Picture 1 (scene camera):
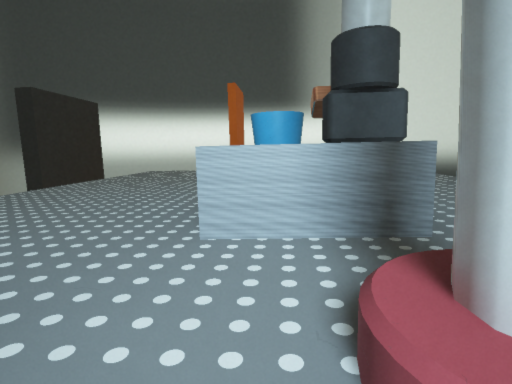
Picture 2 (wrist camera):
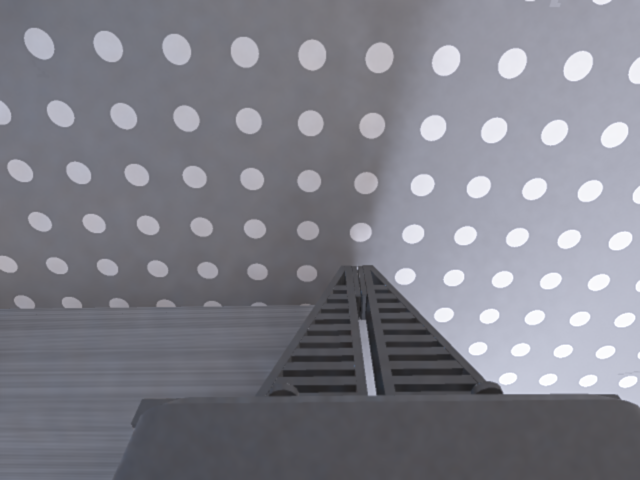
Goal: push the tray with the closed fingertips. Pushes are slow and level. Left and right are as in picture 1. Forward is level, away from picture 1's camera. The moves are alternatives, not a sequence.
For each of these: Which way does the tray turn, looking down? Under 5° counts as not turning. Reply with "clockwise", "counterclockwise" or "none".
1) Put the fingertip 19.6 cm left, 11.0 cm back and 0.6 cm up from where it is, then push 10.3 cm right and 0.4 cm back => counterclockwise
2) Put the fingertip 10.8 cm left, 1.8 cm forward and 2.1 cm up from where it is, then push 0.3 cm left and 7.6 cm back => counterclockwise
